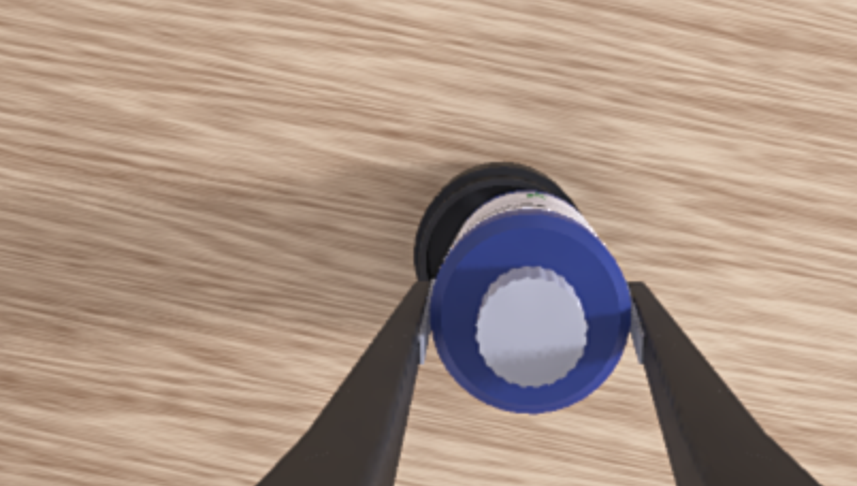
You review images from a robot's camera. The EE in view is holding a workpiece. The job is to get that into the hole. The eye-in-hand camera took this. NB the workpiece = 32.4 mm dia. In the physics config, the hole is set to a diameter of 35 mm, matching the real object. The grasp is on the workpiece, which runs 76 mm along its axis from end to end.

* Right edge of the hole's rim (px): [579, 261]
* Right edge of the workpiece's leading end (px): [589, 262]
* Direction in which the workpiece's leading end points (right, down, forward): [0.00, -0.05, 1.00]
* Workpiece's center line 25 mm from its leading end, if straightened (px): [530, 281]
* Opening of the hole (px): [502, 262]
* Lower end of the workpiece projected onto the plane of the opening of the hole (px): [525, 259]
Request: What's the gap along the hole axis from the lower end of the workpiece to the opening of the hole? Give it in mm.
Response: Can't tell exactly when looking along the axis: about 0 to 14 mm. A look from the side would help.
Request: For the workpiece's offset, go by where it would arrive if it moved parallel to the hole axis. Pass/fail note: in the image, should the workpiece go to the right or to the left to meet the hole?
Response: To the left
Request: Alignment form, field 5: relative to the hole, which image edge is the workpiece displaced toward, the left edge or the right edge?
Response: Right edge
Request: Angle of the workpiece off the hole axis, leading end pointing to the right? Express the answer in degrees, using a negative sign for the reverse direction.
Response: 1
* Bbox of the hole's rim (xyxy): [426, 185, 579, 337]
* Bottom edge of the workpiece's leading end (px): [526, 325]
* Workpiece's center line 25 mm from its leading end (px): [527, 279]
